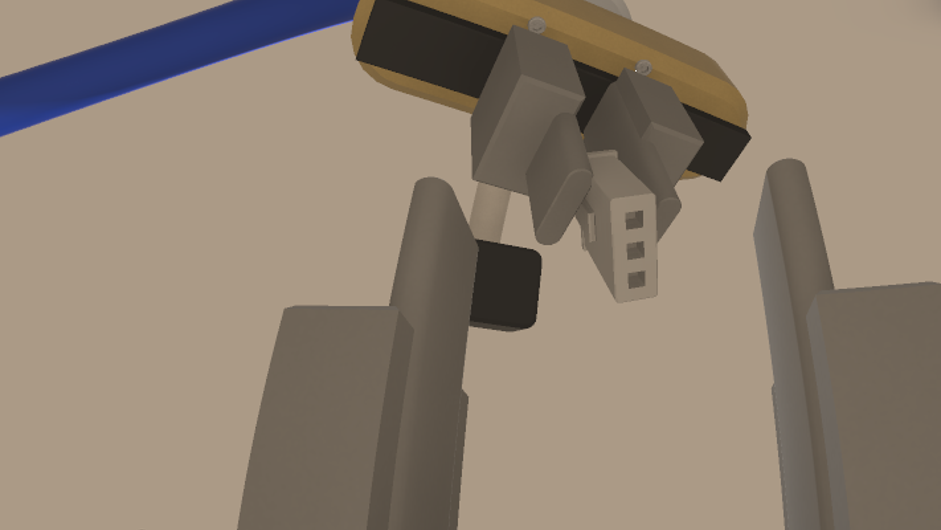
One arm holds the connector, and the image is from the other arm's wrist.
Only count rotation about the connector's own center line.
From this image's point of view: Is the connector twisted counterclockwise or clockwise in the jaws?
Counterclockwise

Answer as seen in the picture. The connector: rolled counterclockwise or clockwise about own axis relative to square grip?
Counterclockwise

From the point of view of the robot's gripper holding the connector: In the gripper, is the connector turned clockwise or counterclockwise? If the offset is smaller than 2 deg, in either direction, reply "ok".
Clockwise

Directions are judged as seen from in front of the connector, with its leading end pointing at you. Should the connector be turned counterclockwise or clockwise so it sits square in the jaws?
Clockwise
